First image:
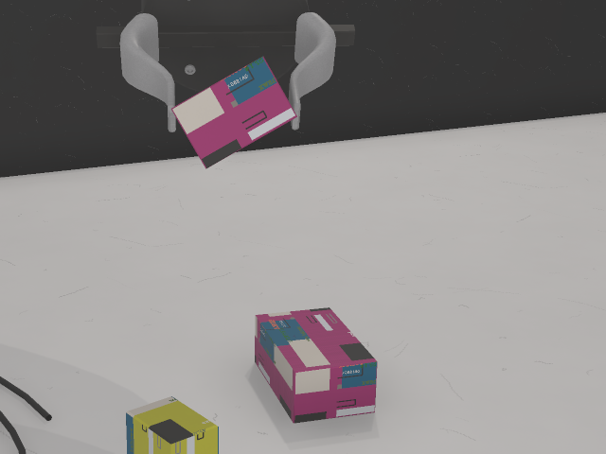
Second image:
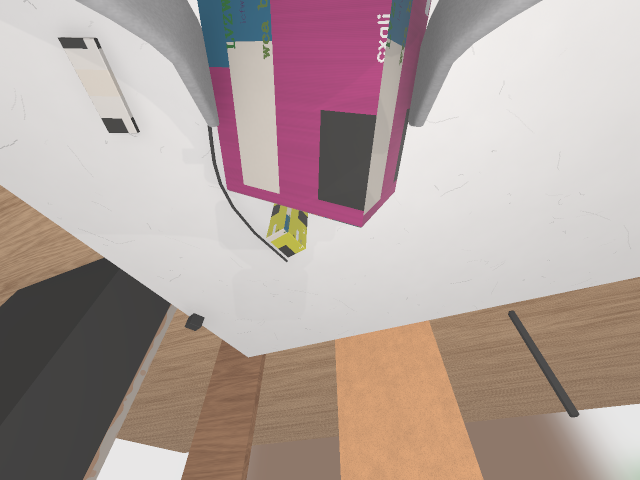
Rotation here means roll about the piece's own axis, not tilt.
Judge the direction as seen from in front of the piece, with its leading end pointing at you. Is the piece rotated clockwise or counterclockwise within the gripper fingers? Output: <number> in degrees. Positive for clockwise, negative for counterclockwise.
-28.6
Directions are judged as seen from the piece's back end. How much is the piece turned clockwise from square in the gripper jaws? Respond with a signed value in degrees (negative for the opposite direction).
+28.6
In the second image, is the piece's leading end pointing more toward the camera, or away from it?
Away
